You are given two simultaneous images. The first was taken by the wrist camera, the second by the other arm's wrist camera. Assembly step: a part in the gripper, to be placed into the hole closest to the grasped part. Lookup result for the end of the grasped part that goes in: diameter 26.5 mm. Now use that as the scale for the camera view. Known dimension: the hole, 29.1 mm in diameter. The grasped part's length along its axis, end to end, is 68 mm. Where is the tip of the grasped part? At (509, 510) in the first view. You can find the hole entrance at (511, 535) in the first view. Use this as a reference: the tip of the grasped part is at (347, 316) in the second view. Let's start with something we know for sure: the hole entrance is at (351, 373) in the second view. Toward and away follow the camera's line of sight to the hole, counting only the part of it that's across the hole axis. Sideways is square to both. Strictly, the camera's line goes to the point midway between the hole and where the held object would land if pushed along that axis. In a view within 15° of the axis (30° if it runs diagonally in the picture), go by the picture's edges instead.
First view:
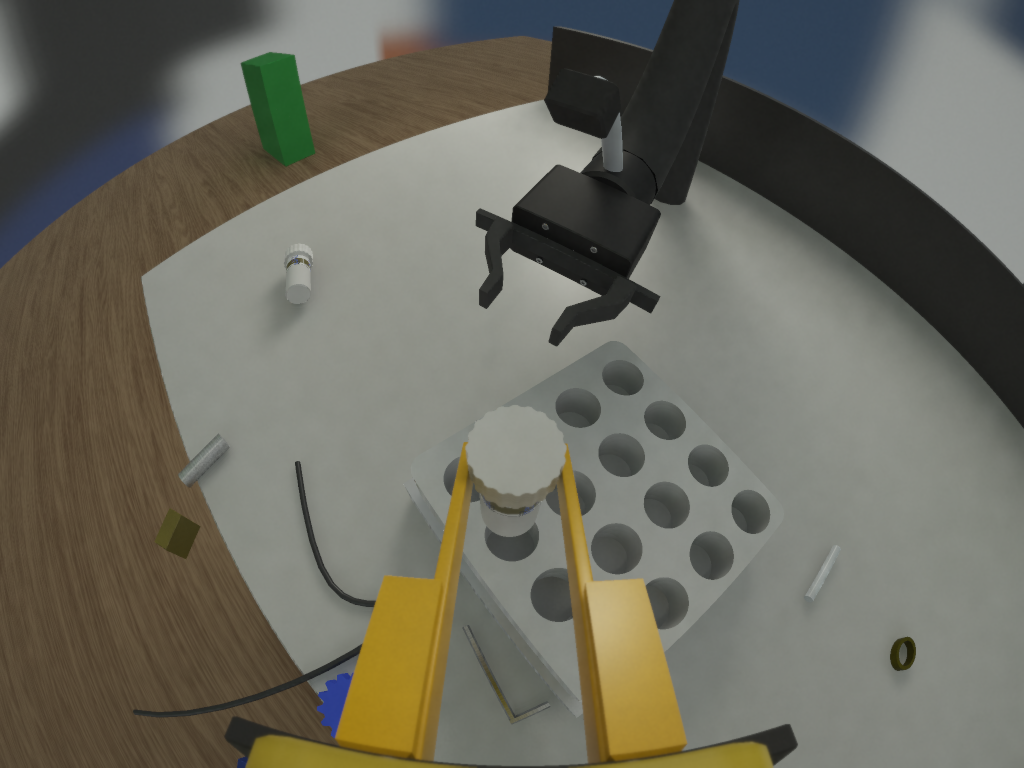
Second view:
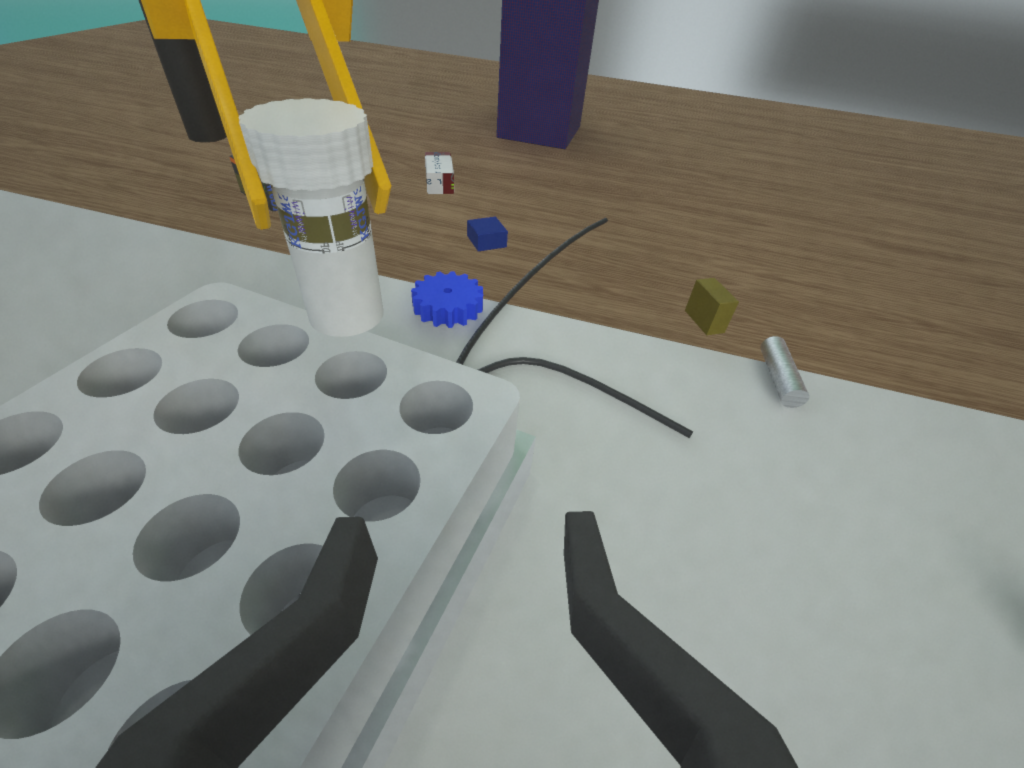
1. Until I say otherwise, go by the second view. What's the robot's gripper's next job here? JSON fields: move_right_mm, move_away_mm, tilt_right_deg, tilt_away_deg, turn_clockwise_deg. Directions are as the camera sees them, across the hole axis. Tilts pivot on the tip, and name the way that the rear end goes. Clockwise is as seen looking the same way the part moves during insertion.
{"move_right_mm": -3.0, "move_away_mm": 3.5, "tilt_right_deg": 0, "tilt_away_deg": 0, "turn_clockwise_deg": 0}
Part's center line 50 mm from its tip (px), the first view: (514, 469)
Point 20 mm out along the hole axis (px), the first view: (513, 525)
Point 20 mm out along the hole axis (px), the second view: (343, 336)
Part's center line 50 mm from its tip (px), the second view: (318, 181)
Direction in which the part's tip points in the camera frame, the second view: [-0.06, 0.72, 0.70]
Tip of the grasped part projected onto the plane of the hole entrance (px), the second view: (360, 377)
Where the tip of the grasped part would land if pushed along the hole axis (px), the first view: (507, 528)
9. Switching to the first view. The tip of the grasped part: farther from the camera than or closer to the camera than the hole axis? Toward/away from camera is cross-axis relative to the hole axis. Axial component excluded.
Farther
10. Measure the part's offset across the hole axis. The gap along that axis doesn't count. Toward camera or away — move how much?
4 mm toward the camera.
